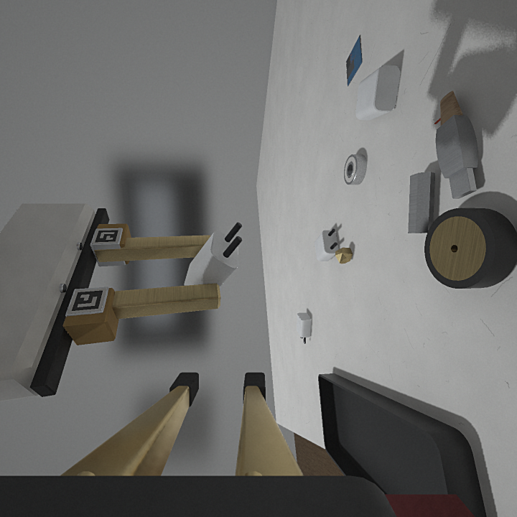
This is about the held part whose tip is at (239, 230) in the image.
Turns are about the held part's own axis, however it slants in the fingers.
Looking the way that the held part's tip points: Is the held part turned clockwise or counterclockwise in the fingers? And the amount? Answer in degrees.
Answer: 14.5° counterclockwise
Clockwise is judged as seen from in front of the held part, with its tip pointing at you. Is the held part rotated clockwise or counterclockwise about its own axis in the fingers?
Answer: clockwise
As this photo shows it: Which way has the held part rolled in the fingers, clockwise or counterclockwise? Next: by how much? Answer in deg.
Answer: 14.5° clockwise
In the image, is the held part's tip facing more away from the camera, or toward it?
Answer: toward
